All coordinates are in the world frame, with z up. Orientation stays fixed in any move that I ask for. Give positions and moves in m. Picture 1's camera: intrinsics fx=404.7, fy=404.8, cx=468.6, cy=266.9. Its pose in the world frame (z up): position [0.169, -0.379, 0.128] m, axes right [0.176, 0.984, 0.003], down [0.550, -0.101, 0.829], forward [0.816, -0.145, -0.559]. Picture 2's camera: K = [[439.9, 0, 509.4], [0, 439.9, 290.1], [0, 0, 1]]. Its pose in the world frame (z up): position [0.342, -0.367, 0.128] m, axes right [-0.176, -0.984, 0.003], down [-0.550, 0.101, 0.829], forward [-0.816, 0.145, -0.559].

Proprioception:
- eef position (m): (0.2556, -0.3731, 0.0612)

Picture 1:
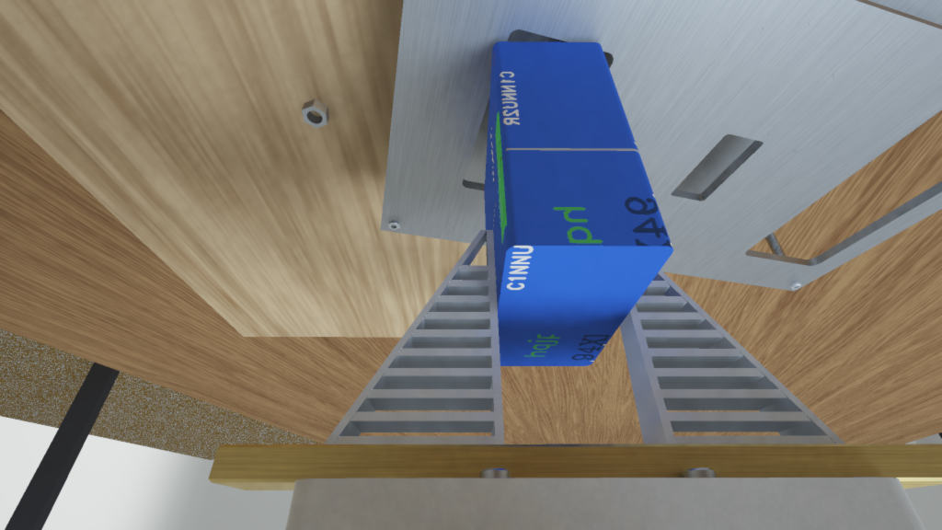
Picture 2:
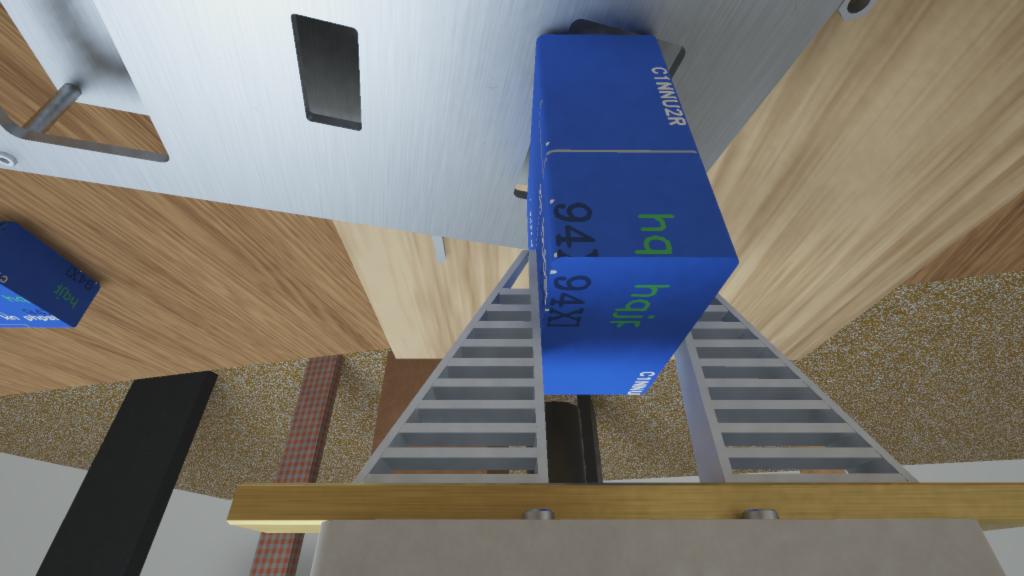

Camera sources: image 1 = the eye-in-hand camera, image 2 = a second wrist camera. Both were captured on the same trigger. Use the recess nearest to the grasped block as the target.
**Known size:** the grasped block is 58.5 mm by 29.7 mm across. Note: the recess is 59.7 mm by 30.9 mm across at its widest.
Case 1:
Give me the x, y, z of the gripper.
(0.2556, -0.3731, 0.0612)

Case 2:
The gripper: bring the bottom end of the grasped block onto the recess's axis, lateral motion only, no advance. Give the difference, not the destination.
(-0.0001, -0.0019, 0.0000)
